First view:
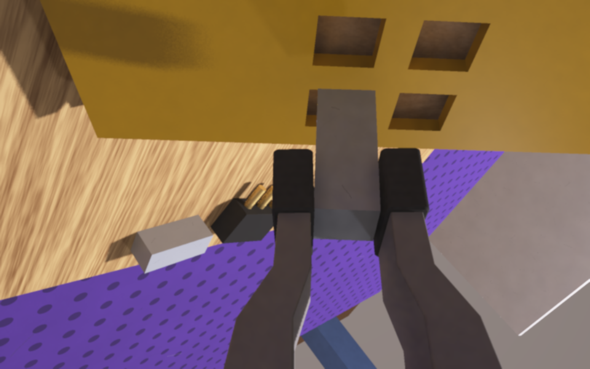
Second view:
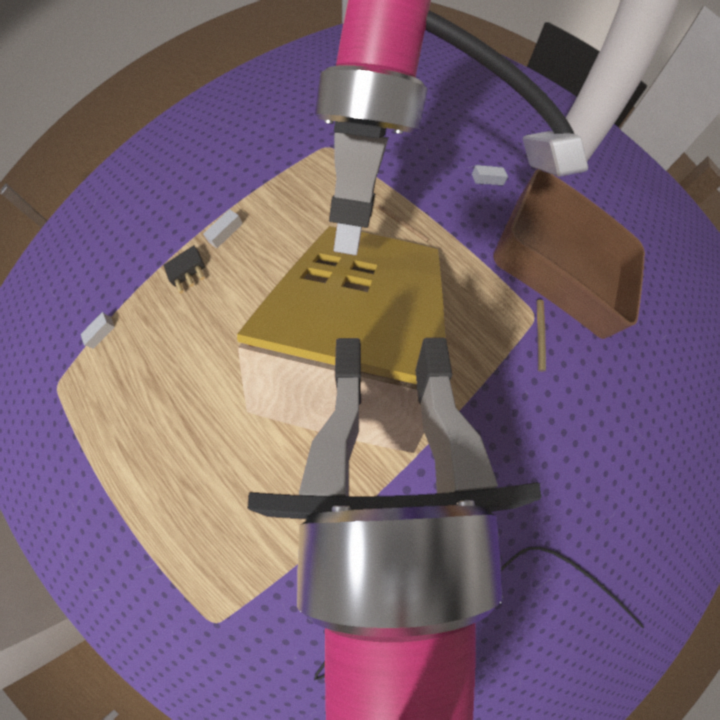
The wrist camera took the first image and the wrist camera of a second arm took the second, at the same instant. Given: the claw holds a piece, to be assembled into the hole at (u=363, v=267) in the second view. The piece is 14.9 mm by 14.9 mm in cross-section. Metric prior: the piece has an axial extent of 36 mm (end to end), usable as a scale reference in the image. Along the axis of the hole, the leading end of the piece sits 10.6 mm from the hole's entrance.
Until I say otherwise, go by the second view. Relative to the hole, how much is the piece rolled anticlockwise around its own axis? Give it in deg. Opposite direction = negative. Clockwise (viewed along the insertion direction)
4
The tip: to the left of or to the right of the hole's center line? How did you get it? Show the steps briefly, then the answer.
Tip at (346, 249), hole at (363, 267)
Gap along the axis ≈ 10.6 mm
Pushed straight in, it lands at (344, 263)
Its miss has a component of 19.4 px to the left
Scale that way ≈ 1.44 px/mm
Offset = 19.4 / 1.44 = 13.5 mm
=> Left
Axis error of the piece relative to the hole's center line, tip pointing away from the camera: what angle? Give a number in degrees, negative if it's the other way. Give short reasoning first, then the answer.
If it were straight, the piece would be seen about 68° from end-on
It's seen about 71° from end-on
Its back end leans 71 - 68 = 3° further from the camera, so its tip points nearer to the camera
=> -3
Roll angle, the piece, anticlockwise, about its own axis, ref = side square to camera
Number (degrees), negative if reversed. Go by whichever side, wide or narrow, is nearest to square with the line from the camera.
-5
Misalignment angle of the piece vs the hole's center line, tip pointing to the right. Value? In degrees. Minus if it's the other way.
0
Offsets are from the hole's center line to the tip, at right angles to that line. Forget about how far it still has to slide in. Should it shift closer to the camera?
Yes
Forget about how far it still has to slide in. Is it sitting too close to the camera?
No
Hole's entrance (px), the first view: (347, 43)
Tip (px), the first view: (344, 108)
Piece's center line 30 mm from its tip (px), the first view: (344, 203)
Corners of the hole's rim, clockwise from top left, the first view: (318, 15), (386, 18), (373, 68), (312, 65)
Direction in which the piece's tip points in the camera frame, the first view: [0.05, -0.84, 0.54]
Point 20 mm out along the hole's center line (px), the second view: (368, 240)
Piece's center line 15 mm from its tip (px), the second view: (349, 228)
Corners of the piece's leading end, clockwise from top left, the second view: (337, 244), (358, 248), (356, 254), (333, 251)
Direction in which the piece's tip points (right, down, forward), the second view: [-0.16, 0.78, 0.61]
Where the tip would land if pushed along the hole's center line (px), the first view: (342, 79)
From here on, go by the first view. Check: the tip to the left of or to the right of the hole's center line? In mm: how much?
Left, 2.1 mm
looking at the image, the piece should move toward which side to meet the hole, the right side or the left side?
the right side
